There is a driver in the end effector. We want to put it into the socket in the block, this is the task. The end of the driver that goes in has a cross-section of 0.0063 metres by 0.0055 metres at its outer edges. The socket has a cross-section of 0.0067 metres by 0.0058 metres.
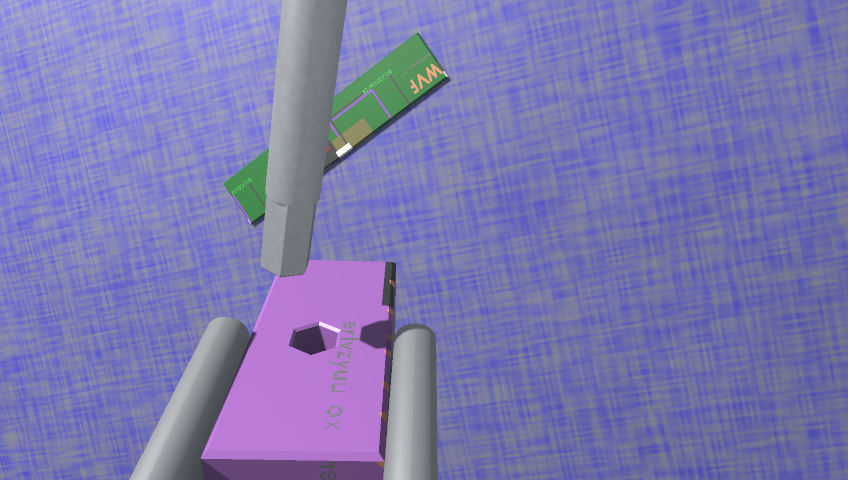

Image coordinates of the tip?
(284, 265)
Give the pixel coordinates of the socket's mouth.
(315, 337)
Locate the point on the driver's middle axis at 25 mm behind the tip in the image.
(307, 66)
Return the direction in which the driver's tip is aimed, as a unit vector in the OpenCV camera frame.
[-0.21, 0.86, 0.46]
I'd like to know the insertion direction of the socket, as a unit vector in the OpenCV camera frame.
[-0.04, 0.89, 0.46]
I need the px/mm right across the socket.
7.4
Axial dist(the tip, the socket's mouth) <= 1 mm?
no
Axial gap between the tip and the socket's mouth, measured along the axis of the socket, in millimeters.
12.3 mm
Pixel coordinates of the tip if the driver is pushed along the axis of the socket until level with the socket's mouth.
(291, 344)
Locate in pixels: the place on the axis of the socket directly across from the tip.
(310, 259)
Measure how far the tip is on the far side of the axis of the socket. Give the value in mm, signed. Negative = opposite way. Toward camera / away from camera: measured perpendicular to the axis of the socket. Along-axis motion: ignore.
-1.1
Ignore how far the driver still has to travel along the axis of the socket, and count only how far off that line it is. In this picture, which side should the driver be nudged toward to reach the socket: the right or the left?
It should be nudged toward the right.
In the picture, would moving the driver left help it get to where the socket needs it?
No
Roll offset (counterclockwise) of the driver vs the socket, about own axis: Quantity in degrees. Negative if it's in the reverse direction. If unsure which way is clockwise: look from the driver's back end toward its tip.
0
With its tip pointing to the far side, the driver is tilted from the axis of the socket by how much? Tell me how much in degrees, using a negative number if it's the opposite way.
3
